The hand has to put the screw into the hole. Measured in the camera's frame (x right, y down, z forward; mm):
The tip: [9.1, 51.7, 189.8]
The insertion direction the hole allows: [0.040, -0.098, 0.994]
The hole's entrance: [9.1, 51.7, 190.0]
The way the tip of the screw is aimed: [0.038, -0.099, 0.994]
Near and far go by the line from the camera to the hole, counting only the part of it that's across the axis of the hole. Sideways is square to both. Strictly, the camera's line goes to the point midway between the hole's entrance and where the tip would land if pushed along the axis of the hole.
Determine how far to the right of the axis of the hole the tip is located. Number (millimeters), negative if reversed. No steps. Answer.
0

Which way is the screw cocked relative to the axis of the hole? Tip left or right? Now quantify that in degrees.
left, 0.1°

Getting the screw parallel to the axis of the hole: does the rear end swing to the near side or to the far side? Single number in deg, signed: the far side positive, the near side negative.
0.0
